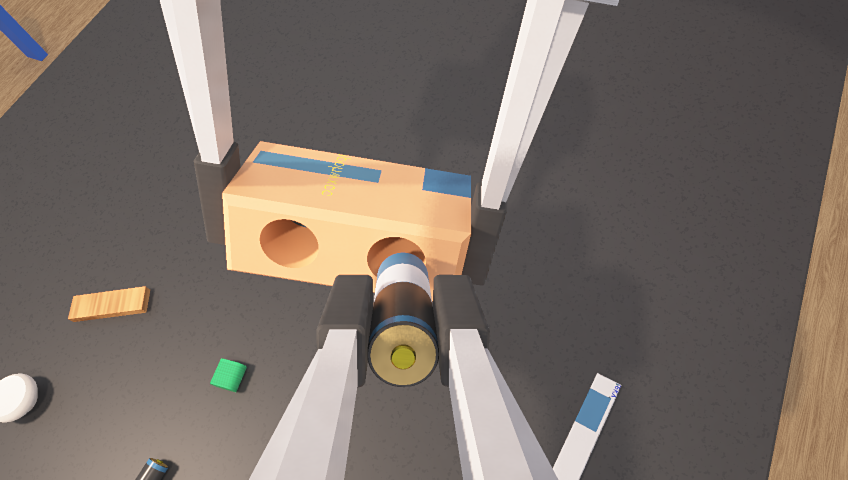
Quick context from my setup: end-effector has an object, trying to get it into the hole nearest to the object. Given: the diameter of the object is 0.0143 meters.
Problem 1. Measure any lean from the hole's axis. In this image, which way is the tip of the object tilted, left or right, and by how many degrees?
Left, 2.7 degrees
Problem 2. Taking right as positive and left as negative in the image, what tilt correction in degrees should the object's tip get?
2.7°
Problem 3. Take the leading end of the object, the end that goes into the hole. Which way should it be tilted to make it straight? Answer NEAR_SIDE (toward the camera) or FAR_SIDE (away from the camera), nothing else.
NEAR_SIDE
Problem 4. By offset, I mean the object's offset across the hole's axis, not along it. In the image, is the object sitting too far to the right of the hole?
Yes
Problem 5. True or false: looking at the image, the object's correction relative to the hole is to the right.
False
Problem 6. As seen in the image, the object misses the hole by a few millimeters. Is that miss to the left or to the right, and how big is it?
To the right, 2.6 mm
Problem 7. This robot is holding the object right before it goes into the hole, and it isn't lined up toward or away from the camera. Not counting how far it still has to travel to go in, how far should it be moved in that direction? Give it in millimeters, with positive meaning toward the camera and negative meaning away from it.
+1.6 mm
